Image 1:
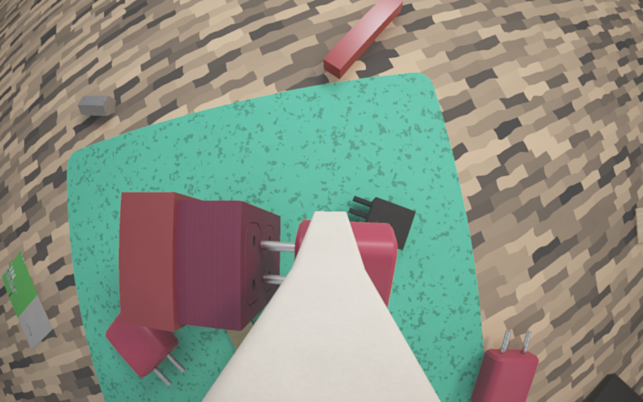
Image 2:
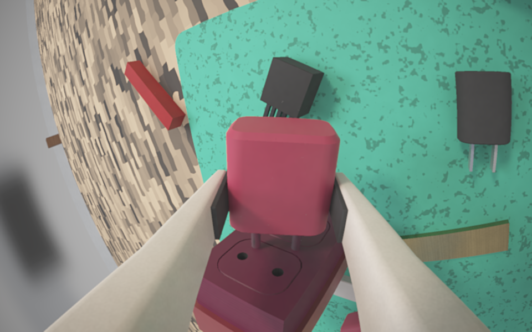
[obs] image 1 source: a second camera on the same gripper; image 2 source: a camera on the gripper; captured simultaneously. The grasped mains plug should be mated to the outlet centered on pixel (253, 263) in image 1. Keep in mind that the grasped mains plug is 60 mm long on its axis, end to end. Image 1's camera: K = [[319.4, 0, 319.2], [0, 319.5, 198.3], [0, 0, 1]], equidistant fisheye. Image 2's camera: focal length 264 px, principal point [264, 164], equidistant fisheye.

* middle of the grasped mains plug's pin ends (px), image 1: [261, 262]
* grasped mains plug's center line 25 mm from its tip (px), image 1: [314, 266]
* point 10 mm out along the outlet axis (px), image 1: [276, 264]
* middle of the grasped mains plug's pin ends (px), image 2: [275, 247]
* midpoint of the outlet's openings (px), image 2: [259, 264]
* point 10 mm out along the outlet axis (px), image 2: [259, 247]
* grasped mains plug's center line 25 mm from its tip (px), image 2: [278, 204]
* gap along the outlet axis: 1 mm
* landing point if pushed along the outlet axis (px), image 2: [275, 248]
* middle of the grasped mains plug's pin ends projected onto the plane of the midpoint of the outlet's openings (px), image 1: [260, 262]
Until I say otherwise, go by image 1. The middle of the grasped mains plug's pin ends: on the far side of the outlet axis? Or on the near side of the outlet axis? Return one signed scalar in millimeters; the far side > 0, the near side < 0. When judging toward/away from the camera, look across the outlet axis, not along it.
13
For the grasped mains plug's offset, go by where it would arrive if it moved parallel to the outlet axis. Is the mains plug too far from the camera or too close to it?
Too far from the camera, by 13 mm.
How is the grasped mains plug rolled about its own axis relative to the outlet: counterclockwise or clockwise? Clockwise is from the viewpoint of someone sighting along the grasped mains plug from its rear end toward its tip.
counterclockwise
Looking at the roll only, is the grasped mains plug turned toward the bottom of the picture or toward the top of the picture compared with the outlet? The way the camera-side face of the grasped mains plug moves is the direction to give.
down
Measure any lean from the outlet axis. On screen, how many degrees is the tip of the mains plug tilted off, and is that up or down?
2°, up
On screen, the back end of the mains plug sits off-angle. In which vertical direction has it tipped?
Down
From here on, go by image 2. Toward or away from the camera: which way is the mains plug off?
Away from the camera
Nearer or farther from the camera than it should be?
farther
